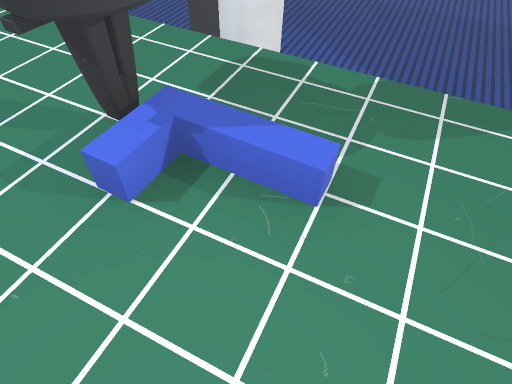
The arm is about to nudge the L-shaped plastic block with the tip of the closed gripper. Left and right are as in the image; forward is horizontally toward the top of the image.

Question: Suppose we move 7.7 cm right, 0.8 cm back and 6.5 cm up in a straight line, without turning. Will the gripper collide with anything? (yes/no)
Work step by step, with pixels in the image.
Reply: Path of the gripper's tip: (123, 115) to (235, 22)
Height above the table: 1.1 cm to 7.6 cm
After 2.1 cm, a finger hits the L-shaped plastic block at (157, 92).
Answer: yes
